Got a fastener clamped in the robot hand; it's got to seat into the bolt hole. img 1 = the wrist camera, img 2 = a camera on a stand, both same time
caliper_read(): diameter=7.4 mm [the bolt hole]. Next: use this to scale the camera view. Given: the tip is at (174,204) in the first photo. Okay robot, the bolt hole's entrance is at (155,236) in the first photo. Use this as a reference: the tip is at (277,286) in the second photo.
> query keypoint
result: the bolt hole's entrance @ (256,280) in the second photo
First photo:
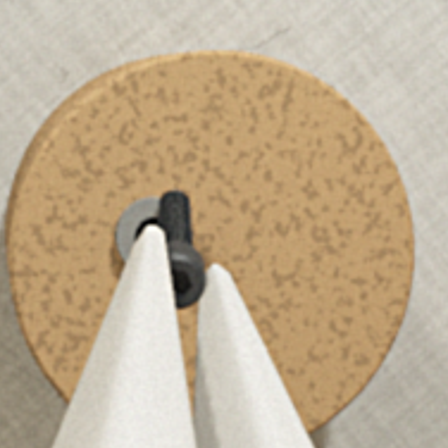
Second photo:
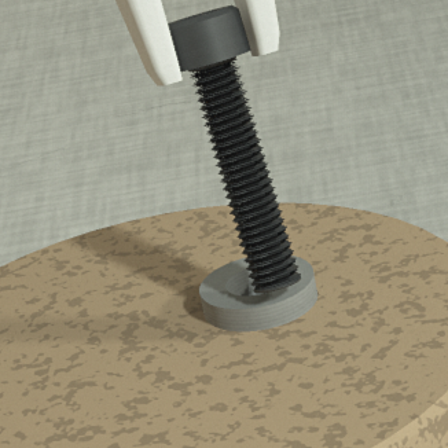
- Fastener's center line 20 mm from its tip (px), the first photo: (175,250)
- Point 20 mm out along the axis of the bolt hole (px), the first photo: (173,254)
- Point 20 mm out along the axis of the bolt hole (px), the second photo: (225,127)
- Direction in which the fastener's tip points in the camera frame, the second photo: [0.28, 0.95, 0.13]
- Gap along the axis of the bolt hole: 2.0 mm
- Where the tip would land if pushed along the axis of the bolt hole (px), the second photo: (280,301)
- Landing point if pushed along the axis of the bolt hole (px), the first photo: (172,203)

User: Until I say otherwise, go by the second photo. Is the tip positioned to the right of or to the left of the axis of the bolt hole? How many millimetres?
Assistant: 2.3 mm right

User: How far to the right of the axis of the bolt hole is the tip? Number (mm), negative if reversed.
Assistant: 2.3

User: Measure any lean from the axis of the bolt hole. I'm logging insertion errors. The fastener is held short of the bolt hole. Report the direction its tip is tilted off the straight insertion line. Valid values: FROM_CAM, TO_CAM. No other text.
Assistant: TO_CAM

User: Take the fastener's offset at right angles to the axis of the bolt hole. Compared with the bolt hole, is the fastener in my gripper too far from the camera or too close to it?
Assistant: It's too close to the camera.

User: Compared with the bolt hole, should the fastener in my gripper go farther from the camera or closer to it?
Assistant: It should go farther from the camera.

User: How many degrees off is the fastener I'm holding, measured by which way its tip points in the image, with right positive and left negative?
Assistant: 5°

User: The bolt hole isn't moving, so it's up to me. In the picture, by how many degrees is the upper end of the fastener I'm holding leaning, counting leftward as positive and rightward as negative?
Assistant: 5°

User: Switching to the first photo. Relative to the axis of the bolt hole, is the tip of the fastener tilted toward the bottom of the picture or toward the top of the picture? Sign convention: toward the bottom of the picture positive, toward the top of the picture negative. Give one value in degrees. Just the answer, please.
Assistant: -15

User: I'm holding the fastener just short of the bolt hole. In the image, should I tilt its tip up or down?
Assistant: Down
